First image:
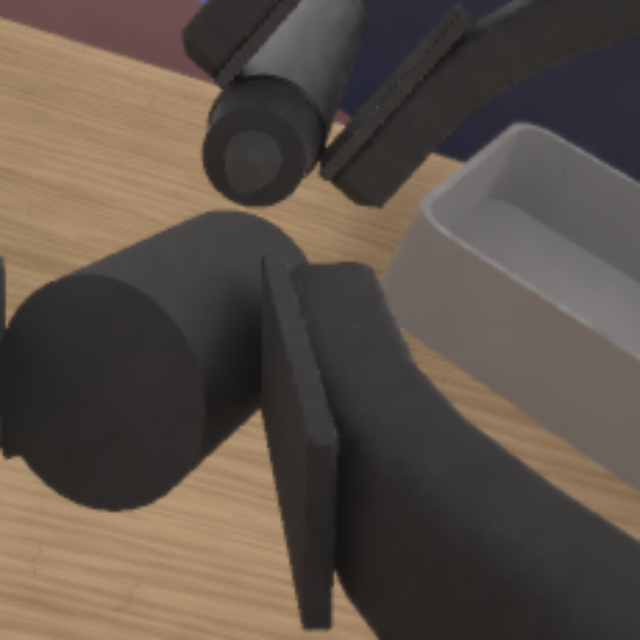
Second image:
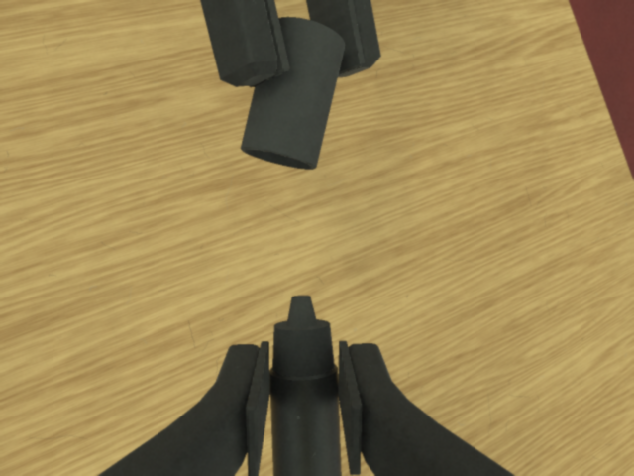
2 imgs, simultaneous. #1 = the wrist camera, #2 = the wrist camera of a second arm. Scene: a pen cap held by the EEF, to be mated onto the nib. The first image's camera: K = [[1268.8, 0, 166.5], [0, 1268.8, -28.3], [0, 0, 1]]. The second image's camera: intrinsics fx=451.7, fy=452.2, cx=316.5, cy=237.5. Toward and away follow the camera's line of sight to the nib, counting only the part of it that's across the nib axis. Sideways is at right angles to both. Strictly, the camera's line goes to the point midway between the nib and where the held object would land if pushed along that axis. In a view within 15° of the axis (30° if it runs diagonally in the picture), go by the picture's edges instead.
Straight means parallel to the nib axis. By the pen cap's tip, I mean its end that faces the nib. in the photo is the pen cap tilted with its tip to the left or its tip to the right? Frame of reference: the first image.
right

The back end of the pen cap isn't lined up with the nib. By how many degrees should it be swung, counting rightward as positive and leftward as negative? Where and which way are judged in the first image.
+14°

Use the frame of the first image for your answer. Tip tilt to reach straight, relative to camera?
5° toward the camera.

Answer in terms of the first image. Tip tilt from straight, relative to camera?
5° away from the camera.

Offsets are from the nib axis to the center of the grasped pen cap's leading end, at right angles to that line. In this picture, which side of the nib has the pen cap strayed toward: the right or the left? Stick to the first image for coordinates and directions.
It has strayed toward the right.
